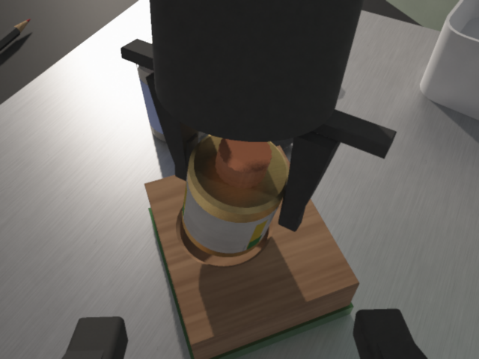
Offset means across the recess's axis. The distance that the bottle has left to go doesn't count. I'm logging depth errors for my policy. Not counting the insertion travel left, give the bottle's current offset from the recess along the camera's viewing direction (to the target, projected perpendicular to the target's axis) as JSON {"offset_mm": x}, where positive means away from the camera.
{"offset_mm": -2.7}
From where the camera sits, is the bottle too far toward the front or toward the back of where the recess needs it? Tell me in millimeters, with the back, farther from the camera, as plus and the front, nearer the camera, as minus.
-2.7 mm
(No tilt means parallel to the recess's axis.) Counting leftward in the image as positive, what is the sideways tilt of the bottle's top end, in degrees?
-10°
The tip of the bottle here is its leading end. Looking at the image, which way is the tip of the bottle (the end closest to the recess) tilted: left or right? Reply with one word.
left
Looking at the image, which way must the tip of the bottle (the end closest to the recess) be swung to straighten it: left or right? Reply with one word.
right
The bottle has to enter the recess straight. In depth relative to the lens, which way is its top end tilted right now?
Toward the lens
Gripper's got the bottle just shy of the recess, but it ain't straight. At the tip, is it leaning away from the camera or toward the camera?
Away
